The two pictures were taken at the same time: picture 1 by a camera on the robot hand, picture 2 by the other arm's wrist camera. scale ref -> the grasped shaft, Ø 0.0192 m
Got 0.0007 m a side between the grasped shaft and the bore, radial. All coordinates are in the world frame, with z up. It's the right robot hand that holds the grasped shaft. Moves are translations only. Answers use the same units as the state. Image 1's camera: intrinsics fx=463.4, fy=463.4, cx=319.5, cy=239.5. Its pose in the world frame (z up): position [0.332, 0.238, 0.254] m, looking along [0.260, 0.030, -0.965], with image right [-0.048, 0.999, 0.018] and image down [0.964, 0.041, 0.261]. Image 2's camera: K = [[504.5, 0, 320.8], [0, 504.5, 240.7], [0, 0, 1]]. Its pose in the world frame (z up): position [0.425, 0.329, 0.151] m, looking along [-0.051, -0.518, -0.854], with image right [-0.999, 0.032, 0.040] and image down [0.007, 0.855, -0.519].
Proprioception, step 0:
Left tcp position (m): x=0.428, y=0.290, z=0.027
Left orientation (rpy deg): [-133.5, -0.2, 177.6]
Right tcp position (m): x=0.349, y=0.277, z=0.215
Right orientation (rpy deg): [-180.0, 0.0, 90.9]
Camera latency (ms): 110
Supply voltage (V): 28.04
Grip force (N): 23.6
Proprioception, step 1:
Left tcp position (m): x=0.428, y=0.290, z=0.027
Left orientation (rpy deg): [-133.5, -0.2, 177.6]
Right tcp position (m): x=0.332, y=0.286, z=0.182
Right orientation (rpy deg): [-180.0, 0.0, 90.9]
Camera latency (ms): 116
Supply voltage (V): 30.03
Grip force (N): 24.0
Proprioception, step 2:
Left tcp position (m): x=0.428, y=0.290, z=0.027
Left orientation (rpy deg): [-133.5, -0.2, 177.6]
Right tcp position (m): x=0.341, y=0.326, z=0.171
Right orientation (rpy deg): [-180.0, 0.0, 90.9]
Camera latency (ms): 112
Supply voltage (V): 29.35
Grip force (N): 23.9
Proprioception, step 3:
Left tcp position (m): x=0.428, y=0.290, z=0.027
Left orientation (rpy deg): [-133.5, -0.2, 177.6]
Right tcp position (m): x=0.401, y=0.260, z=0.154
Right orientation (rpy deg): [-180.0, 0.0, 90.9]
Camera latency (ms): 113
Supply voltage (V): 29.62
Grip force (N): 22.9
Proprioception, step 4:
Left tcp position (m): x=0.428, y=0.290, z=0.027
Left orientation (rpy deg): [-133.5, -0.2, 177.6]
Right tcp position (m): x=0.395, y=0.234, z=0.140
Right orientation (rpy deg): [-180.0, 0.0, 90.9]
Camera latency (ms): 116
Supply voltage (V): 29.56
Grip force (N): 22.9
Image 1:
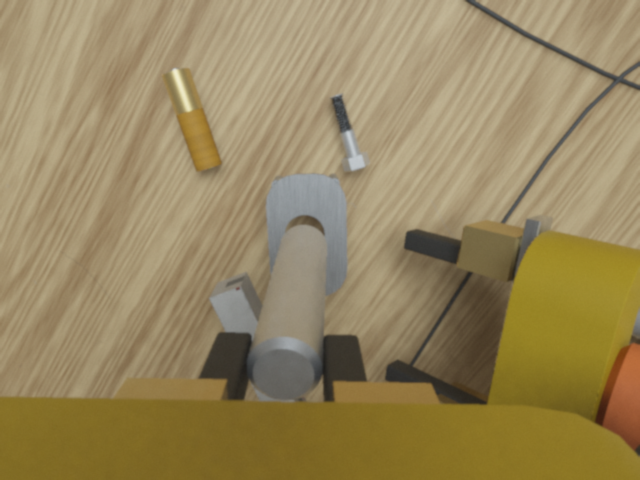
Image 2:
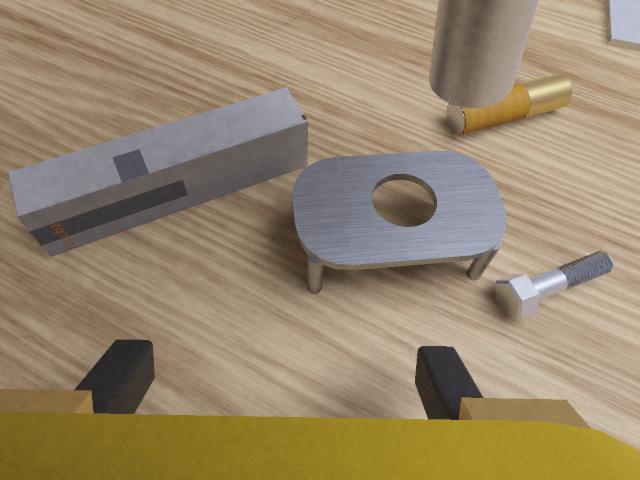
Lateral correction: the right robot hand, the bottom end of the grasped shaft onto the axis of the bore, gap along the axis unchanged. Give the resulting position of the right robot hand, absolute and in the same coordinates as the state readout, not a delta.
x=0.402, y=0.234, z=0.140
